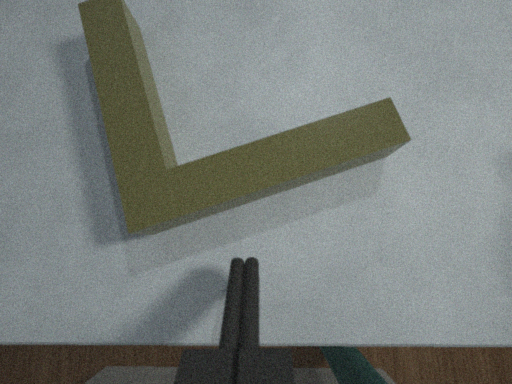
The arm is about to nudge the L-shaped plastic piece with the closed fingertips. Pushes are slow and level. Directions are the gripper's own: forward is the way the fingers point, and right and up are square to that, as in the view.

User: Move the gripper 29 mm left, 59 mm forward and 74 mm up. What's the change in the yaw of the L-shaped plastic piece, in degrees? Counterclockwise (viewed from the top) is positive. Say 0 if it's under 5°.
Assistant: 0

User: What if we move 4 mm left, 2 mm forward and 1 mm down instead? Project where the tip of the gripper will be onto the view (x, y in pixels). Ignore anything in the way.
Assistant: (238, 267)

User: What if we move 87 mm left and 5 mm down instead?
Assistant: (85, 278)
